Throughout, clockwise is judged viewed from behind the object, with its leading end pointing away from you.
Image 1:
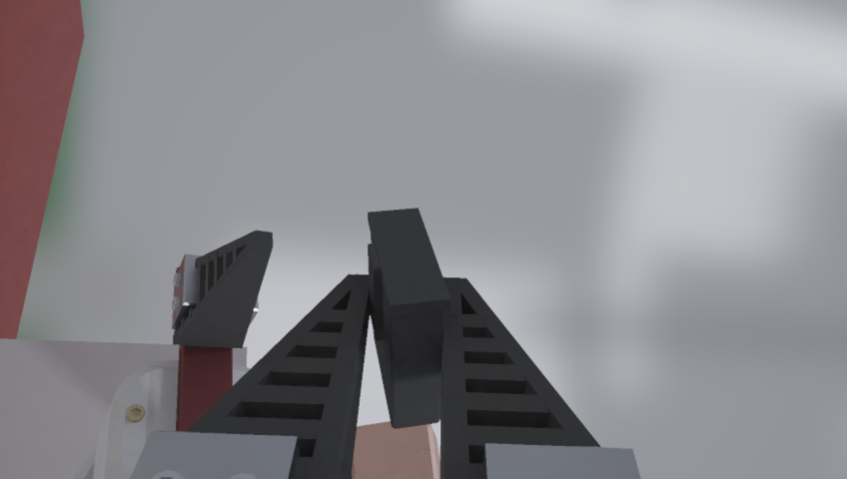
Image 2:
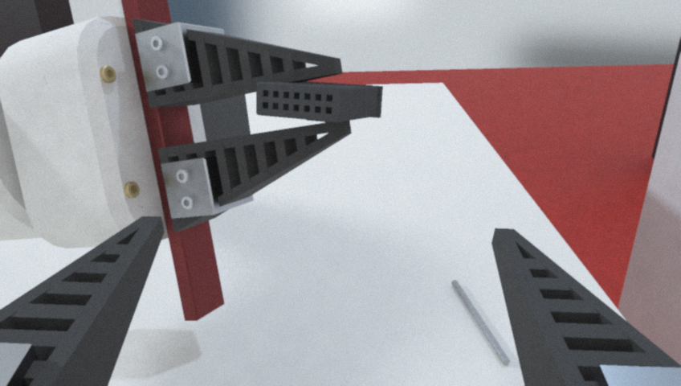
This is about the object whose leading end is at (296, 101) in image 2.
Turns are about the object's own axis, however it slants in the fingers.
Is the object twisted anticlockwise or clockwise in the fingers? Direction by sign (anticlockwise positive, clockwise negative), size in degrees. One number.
12.7
